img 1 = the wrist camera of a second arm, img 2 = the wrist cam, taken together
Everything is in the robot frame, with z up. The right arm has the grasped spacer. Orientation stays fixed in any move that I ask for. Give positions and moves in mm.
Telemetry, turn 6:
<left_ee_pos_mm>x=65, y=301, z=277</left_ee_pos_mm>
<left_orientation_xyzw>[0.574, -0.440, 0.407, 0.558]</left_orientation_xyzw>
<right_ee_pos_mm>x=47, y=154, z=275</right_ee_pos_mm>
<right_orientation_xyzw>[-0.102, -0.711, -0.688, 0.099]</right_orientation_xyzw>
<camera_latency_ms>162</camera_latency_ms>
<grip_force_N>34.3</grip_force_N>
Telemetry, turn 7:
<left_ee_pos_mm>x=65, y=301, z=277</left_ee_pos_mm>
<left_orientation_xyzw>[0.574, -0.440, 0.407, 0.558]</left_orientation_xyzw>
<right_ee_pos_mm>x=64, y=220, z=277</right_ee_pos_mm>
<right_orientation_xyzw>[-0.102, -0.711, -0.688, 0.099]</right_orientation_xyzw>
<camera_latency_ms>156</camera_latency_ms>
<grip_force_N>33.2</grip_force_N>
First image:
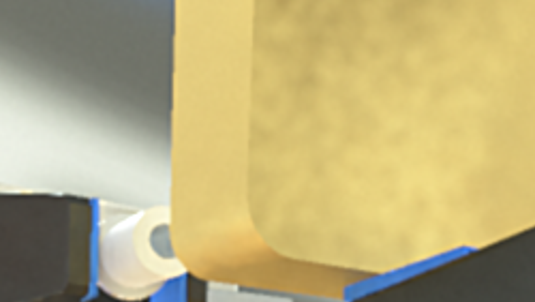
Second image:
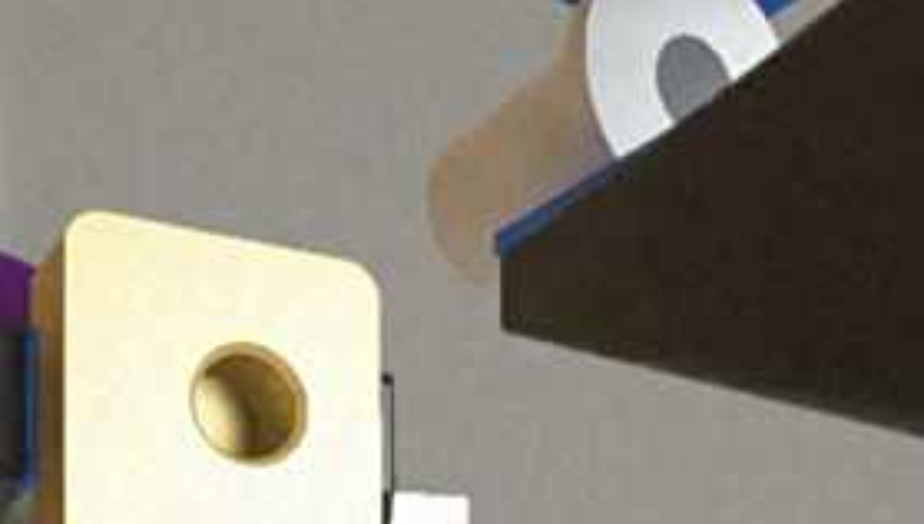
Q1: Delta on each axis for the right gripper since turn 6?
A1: x=17, y=66, z=2

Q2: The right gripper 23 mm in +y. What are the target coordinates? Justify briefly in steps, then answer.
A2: Now at x=64, y=220, z=277
Move by x=0, y=23, z=0
x: 64 + 0 = 64
y: 220 + 23 = 243
z: 277 + 0 = 277
Final answer: x=64, y=243, z=277

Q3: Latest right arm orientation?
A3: [-0.102, -0.711, -0.688, 0.099]
